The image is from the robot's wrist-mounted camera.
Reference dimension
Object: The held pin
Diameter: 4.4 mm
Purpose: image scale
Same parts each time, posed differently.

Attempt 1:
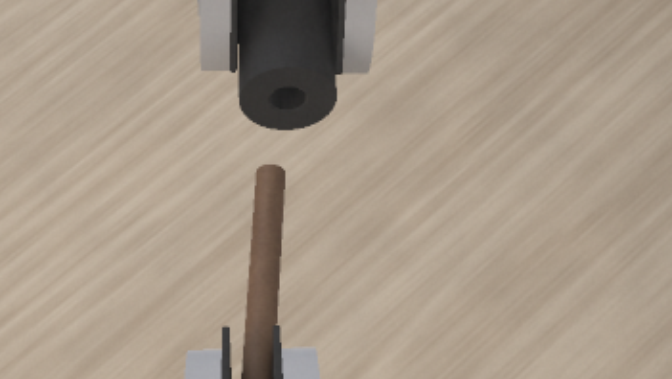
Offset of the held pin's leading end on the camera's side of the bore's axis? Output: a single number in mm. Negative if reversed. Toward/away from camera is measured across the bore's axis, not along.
-2
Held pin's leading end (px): [270, 172]
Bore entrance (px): [287, 100]
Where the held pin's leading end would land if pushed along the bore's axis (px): [268, 107]
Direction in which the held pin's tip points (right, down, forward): [0.06, -0.92, 0.40]

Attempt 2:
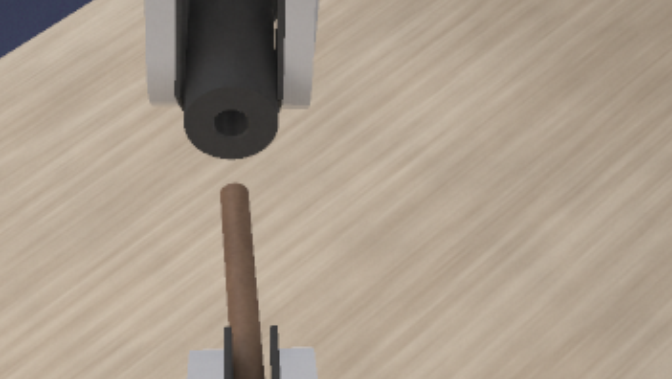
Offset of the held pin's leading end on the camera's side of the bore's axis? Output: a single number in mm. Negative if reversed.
-4
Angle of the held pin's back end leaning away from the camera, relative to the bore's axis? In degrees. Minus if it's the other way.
1
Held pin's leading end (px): [234, 193]
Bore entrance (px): [231, 124]
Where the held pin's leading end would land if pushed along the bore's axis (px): [233, 142]
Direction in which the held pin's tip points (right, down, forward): [-0.06, -0.84, 0.54]

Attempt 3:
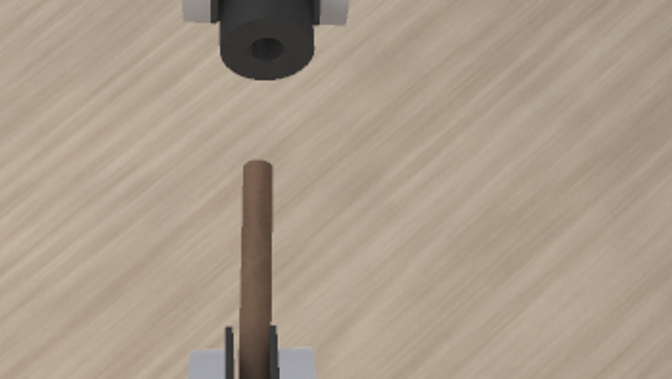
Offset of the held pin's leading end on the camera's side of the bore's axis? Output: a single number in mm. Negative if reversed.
2
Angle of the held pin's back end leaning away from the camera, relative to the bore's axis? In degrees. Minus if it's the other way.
0
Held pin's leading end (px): [258, 167]
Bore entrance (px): [267, 51]
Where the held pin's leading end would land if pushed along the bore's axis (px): [254, 44]
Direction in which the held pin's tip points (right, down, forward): [0.02, -0.93, 0.35]

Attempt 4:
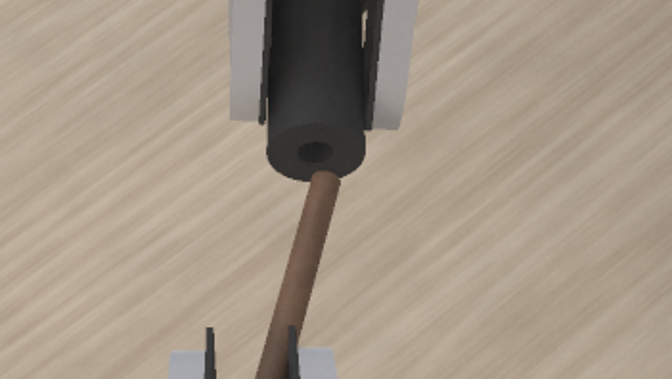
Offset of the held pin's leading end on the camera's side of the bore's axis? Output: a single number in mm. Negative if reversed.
0
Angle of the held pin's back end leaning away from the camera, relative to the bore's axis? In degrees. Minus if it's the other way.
-2
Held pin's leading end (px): [326, 180]
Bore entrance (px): [315, 154]
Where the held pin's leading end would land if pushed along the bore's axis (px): [326, 154]
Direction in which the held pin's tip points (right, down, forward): [0.25, -0.88, 0.40]

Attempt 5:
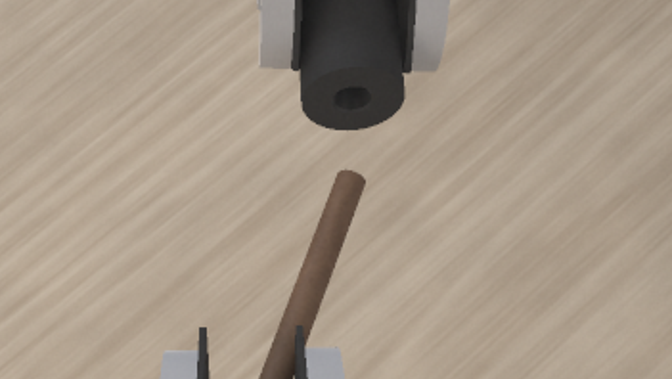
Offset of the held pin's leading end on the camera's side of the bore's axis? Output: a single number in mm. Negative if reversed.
-6
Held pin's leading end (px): [351, 179]
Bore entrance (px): [352, 100]
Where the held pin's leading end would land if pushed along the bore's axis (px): [347, 127]
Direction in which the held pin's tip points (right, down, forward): [0.34, -0.88, 0.34]

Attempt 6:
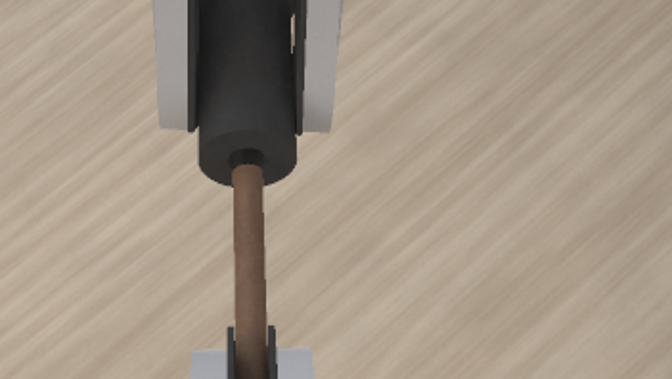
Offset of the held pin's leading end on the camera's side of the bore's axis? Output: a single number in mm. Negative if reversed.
0
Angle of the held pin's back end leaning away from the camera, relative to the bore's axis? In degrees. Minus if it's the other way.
0
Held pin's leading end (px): [247, 172]
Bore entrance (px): [247, 160]
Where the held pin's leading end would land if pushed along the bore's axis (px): [247, 160]
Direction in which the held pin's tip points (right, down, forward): [-0.02, -0.92, 0.40]

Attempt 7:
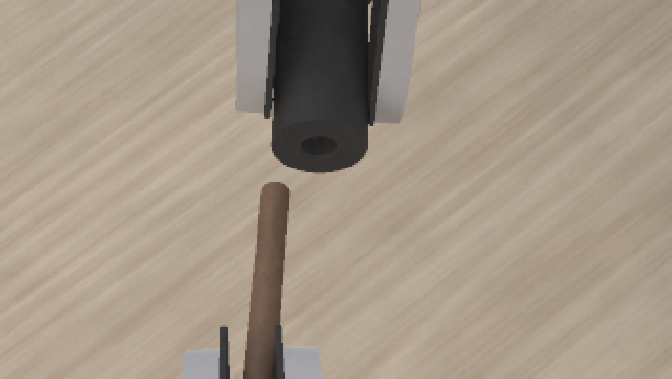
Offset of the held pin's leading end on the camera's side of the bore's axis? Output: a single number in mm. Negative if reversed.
-1
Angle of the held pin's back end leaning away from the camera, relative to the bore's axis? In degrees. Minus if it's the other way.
-12
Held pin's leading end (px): [275, 191]
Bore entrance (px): [319, 147]
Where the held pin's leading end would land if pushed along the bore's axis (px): [277, 148]
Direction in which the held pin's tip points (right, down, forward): [0.08, -0.84, 0.53]

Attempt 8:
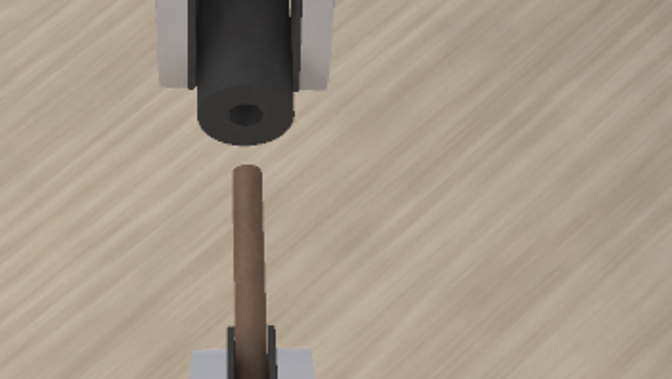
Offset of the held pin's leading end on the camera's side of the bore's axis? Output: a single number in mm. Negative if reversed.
0
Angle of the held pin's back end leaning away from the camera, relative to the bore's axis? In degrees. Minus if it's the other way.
0
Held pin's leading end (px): [247, 172]
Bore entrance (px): [245, 116]
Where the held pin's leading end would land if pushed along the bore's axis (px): [245, 117]
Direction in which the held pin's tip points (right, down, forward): [-0.02, -0.92, 0.40]
